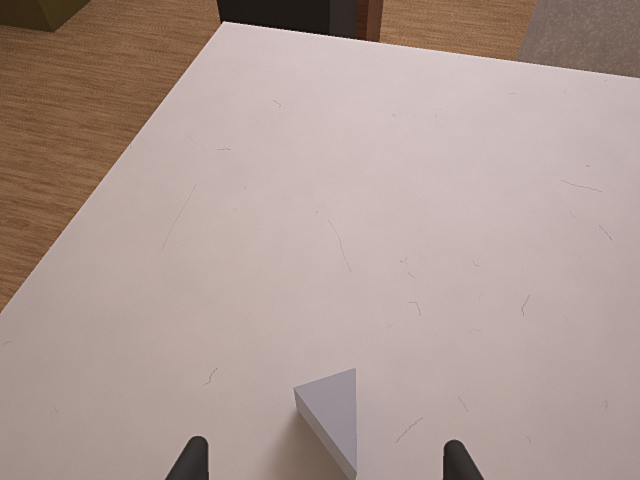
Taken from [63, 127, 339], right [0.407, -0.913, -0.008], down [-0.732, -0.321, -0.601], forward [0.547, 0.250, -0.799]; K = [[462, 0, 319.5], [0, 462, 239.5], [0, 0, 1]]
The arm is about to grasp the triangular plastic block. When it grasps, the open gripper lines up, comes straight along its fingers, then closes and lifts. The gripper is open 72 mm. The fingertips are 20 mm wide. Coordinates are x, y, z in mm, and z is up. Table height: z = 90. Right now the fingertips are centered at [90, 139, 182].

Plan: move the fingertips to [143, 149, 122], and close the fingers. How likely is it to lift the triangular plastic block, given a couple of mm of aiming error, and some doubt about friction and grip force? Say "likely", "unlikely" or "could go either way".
could go either way

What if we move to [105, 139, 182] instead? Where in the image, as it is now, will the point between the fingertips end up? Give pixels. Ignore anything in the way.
[343, 422]

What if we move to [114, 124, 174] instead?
[393, 420]
